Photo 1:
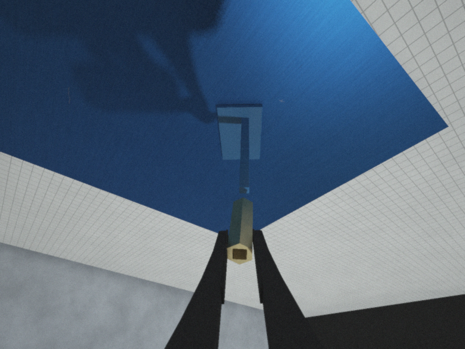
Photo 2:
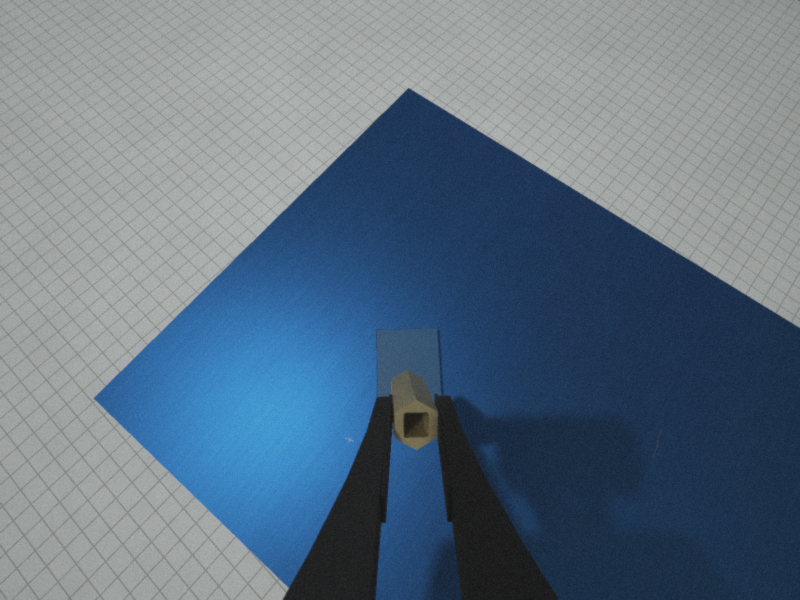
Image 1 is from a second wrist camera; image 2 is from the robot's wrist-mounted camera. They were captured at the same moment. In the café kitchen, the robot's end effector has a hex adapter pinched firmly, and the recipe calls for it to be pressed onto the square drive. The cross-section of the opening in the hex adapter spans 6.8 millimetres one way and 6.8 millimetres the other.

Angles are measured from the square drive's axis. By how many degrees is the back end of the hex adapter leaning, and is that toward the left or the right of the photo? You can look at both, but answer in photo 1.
2°, toward the left.
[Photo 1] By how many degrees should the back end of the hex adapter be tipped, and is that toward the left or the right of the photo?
2°, toward the right.
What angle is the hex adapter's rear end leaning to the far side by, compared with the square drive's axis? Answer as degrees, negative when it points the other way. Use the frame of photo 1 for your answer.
-21
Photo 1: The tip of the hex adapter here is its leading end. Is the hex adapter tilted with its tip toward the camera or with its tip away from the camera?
It's tilted 21° with its tip away from the camera.
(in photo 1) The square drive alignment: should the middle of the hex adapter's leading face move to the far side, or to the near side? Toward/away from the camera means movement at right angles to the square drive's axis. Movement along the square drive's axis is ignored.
Near side
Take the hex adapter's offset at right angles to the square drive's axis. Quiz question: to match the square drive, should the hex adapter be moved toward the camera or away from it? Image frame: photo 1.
Toward it
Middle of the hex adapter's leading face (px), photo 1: (243, 206)
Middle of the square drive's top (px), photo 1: (244, 190)
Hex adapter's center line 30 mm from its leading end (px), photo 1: (240, 242)
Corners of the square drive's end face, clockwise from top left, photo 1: (239, 187), (249, 187), (249, 193), (239, 193)
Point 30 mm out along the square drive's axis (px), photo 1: (243, 234)
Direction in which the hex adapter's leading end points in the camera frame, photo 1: [0.07, -0.45, 0.89]
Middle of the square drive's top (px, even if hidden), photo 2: (404, 398)
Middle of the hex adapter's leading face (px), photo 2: (407, 387)
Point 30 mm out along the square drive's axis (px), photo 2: (407, 390)
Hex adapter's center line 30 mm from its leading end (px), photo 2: (414, 415)
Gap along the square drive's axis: 10 mm
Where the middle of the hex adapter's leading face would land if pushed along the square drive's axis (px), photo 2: (406, 390)
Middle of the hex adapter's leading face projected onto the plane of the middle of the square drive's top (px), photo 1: (243, 193)
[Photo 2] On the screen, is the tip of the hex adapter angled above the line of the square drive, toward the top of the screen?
Yes
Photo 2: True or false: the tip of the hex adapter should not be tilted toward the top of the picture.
True
